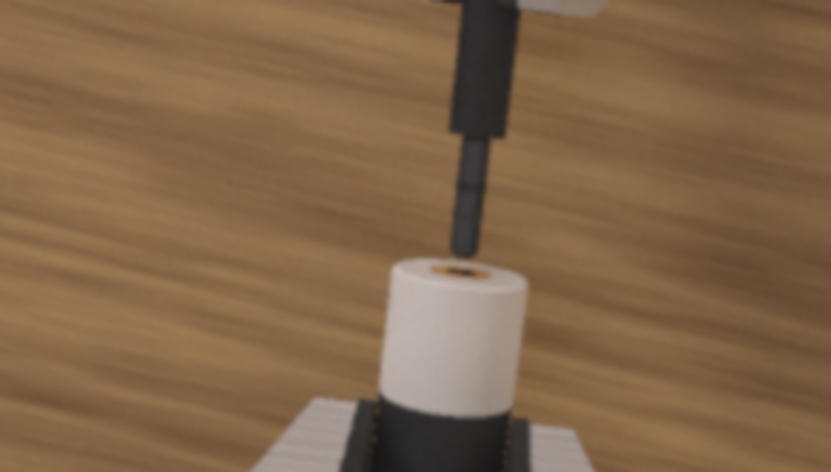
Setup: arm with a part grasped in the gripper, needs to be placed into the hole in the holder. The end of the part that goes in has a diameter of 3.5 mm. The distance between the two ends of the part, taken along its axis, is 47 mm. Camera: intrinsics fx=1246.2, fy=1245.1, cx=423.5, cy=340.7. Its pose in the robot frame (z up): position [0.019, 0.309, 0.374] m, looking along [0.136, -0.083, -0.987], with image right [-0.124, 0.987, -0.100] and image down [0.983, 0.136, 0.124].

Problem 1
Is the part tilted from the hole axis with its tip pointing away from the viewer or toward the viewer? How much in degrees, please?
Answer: 0°
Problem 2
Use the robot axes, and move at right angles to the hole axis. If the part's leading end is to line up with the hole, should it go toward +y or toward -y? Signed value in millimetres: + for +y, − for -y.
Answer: 0.0
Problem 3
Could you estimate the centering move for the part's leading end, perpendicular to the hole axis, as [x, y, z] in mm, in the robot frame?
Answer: [0.0, 0.0, 0.1]
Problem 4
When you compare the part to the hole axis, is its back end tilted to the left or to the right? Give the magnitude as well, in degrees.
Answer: Left, 1°
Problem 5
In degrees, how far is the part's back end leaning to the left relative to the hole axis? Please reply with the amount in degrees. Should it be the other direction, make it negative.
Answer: 1
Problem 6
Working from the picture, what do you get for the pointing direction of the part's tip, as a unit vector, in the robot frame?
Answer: [0.99, 0.01, -0.11]
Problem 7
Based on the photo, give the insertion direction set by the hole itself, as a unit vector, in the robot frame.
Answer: [0.99, 0.00, -0.10]
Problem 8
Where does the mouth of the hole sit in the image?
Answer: [460, 272]
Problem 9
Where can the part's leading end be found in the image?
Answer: [463, 256]
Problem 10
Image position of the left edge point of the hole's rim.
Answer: [445, 270]
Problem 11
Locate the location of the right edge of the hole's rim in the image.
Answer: [476, 274]
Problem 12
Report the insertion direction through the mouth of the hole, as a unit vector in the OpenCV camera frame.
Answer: [-0.11, 0.96, 0.24]
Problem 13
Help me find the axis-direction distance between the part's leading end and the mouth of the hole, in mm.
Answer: 1.9 mm
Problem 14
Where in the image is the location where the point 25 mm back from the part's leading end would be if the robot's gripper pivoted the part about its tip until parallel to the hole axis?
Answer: [490, 36]
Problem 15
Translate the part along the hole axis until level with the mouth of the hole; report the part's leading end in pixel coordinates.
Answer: [461, 272]
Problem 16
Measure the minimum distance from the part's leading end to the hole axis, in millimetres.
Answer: 0.1 mm
